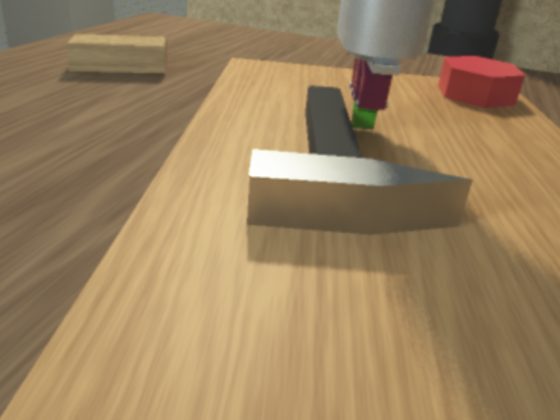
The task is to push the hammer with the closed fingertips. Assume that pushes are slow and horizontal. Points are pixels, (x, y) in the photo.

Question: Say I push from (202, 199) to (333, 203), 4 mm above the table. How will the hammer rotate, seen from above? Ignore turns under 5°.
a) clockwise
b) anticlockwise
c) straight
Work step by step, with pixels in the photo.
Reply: In the photo, it goes mostly right.
The center of mass is at (335, 187). Projected to the push's height, it's at (332, 203).
The push's line passes through the center of mass.
Pushing right, through the center of mass, slides it with almost no turn.
Answer: c
